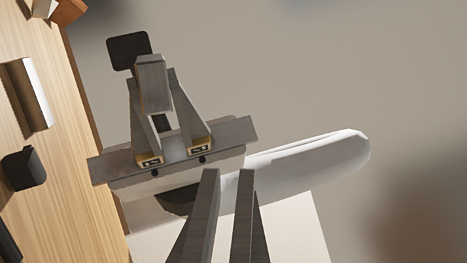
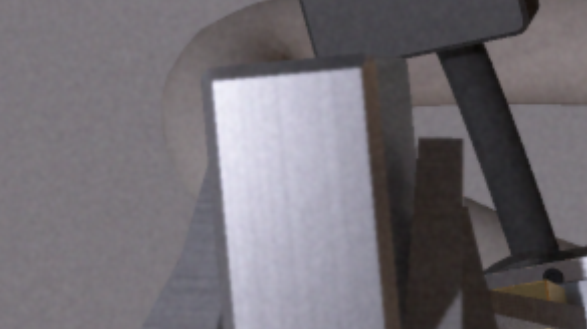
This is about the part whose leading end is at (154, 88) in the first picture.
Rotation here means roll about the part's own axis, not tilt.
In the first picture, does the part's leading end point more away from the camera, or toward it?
toward

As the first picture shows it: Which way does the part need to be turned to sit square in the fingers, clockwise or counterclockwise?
counterclockwise

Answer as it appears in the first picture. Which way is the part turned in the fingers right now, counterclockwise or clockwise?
clockwise

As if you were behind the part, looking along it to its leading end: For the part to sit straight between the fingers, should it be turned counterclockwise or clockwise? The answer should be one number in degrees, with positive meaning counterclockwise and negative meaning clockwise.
-6
